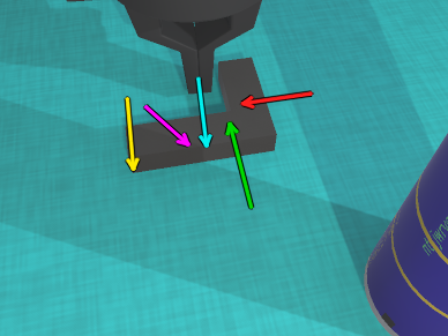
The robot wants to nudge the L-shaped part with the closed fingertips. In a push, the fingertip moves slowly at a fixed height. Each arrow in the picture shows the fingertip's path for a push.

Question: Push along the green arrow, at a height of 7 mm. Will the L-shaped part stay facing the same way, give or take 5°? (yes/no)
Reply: no
